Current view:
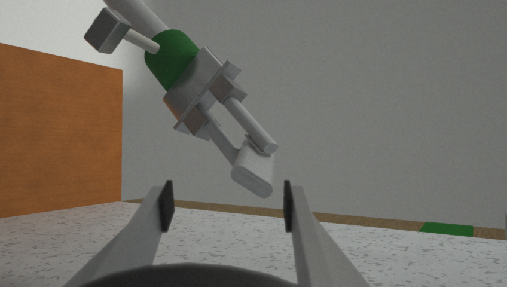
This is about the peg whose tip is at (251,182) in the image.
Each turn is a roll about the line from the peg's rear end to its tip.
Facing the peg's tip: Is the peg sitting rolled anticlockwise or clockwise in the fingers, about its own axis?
Anticlockwise
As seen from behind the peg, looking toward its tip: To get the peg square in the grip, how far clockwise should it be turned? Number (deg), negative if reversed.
-7
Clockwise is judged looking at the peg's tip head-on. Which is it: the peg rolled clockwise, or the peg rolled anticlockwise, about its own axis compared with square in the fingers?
Anticlockwise
